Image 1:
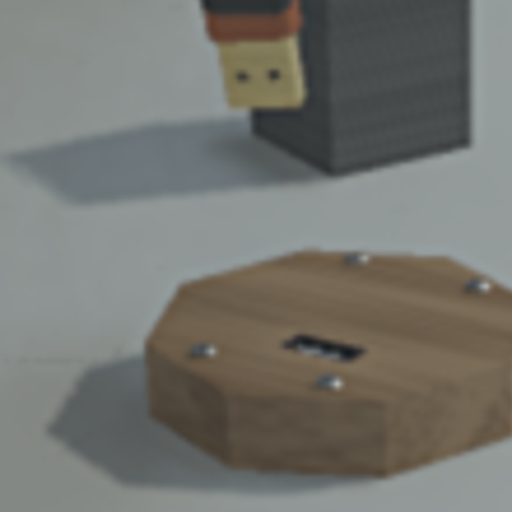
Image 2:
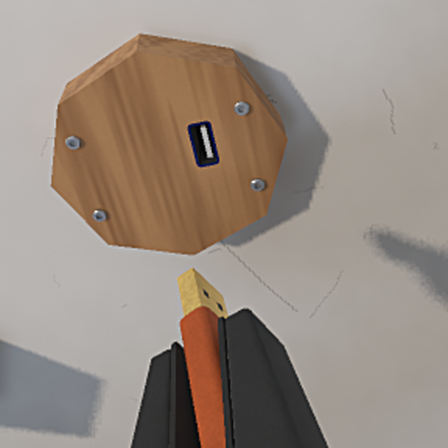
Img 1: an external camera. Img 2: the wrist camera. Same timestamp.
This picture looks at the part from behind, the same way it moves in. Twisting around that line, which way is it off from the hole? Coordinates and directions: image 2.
Counterclockwise.
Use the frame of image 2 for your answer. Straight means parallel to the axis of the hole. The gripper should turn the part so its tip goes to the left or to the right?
So the tip goes to the right.
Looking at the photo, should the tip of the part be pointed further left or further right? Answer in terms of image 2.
It should be pointed further right.
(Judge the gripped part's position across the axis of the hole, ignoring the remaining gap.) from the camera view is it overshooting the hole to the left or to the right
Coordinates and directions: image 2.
to the left
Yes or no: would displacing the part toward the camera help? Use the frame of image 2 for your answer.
Yes
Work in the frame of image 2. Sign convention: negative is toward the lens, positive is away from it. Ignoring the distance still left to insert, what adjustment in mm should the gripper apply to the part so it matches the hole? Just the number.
-13.3
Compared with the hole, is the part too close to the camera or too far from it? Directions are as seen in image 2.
Too far
